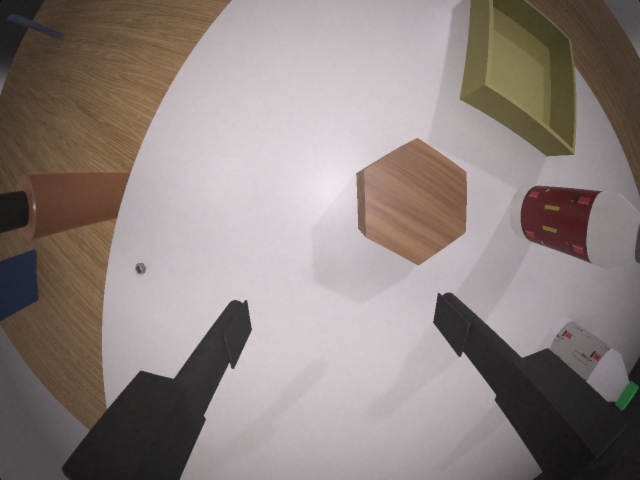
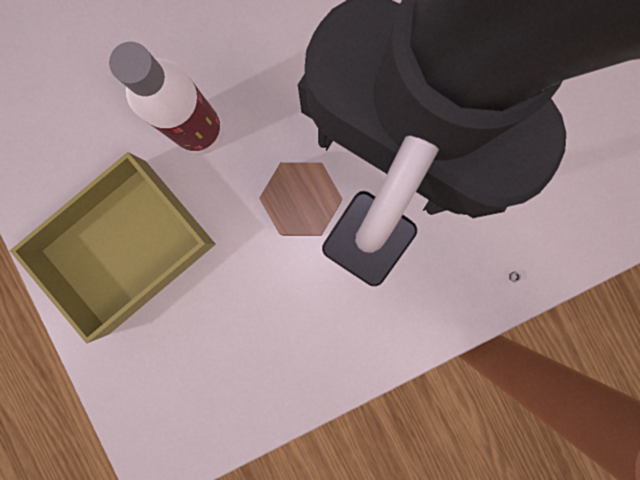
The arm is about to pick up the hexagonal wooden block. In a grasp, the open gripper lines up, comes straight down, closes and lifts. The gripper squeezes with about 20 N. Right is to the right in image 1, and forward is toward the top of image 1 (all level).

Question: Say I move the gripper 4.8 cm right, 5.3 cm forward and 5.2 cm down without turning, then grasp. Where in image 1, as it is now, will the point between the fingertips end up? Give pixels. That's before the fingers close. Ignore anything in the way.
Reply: (410, 202)

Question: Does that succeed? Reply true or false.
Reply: true

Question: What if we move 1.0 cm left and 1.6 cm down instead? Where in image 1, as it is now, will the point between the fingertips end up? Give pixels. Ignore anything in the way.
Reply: (324, 301)

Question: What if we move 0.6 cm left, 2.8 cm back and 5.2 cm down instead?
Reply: (328, 313)

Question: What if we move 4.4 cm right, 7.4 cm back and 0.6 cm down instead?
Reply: (402, 398)

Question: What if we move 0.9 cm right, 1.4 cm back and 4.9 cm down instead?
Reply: (350, 298)
